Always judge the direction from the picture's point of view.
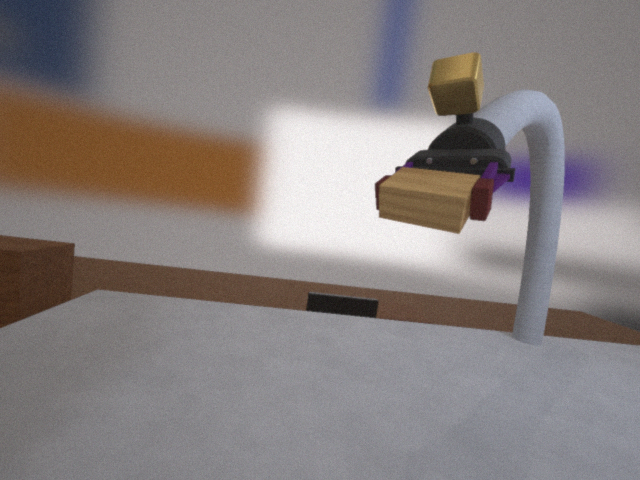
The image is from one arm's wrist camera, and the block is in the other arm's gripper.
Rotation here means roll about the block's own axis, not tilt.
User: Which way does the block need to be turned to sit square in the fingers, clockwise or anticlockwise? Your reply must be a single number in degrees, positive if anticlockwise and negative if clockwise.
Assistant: 5
